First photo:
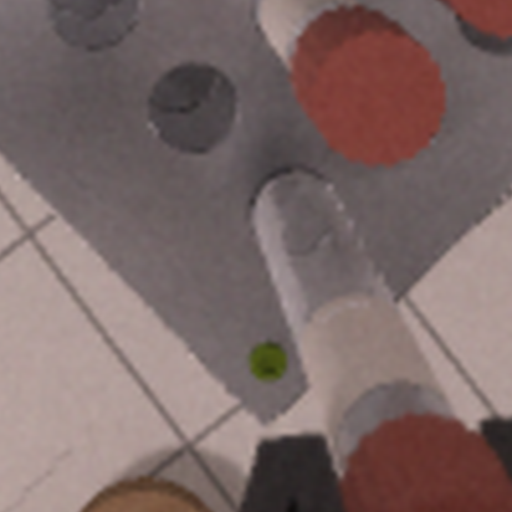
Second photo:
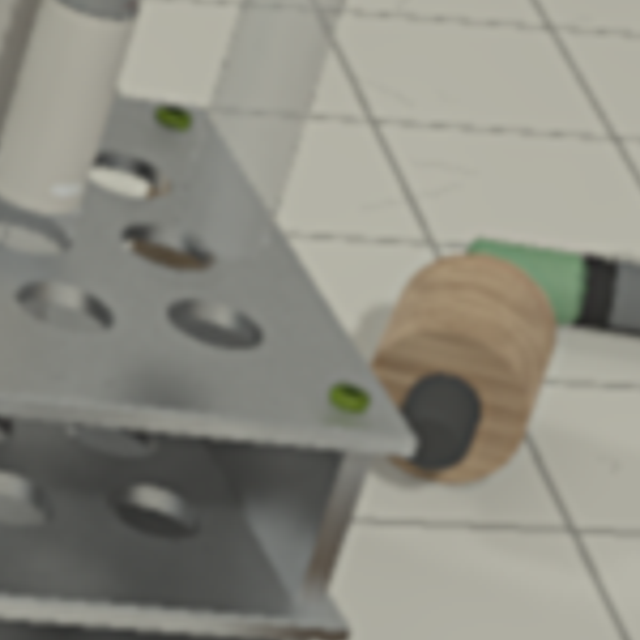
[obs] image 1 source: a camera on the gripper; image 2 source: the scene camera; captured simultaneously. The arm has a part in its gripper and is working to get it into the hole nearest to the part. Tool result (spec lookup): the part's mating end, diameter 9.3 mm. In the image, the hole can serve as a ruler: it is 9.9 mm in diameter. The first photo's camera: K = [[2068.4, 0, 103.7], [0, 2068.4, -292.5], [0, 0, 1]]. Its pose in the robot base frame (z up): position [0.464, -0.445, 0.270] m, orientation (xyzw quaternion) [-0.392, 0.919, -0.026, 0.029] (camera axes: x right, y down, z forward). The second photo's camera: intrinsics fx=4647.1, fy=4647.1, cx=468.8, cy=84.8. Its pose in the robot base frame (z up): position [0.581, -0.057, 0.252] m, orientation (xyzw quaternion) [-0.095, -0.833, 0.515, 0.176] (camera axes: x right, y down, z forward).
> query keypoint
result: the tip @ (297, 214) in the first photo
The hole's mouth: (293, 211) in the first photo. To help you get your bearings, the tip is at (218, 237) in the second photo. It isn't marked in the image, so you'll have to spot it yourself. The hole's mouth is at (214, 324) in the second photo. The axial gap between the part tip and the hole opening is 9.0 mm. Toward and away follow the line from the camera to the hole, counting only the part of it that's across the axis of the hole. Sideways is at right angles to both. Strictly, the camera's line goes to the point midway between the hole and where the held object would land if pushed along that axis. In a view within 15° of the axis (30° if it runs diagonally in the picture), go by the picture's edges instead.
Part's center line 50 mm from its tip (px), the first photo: (369, 378)
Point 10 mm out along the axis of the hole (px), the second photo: (243, 234)
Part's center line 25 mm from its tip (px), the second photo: (290, 8)
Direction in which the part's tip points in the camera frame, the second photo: [-0.29, 0.88, 0.38]
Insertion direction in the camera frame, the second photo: [-0.30, 0.88, 0.36]
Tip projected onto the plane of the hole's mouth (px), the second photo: (192, 318)
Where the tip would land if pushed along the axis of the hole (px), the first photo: (285, 192)
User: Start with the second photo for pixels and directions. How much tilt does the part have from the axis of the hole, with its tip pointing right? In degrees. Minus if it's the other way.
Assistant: 0
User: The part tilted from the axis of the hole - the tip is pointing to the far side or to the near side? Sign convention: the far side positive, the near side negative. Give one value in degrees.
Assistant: 1
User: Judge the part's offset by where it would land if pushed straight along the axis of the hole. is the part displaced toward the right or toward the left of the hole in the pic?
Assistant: toward the left
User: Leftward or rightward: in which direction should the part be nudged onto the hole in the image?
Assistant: Rightward
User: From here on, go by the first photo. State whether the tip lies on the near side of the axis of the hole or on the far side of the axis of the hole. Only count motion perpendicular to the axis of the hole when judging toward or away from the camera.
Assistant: Near side
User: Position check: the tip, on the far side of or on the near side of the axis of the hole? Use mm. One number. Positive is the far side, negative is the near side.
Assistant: -2.2
